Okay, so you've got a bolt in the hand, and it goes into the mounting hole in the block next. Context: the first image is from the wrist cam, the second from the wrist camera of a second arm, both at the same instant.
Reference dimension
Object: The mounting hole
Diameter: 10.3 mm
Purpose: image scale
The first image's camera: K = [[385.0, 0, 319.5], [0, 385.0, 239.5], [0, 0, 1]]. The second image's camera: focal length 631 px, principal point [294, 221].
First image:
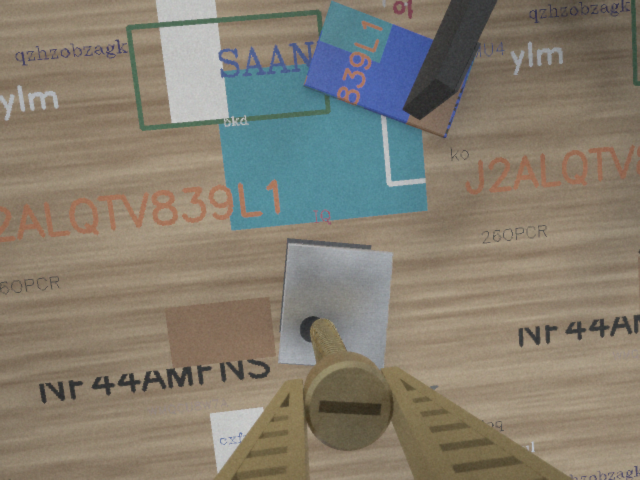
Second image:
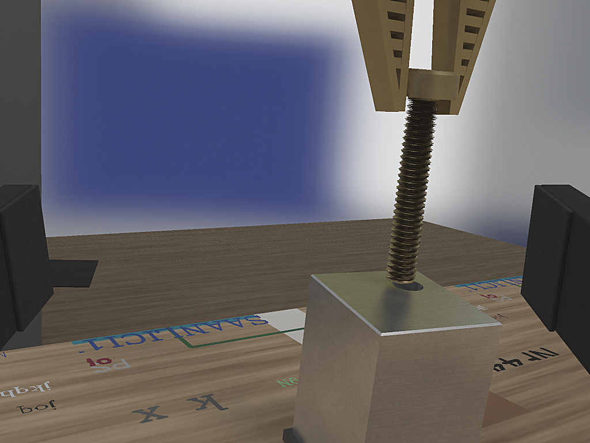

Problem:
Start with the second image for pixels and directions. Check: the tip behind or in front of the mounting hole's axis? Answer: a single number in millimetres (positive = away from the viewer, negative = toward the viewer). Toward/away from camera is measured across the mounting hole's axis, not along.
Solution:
-2
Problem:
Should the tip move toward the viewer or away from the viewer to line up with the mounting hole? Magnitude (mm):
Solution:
Away, 2 mm
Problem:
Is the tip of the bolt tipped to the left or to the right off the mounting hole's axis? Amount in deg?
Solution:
Right, 1.3 degrees
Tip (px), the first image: [322, 330]
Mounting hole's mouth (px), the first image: [312, 329]
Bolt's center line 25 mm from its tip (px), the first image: [329, 349]
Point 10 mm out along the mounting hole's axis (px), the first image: [313, 335]
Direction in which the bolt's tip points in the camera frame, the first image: [-0.08, -0.01, 1.00]
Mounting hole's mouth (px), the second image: [407, 285]
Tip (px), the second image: [400, 279]
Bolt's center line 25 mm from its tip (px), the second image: [409, 204]
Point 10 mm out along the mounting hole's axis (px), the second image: [412, 256]
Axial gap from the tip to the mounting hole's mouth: 2 mm
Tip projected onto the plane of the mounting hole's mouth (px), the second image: [399, 285]
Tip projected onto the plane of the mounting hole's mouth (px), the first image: [322, 329]
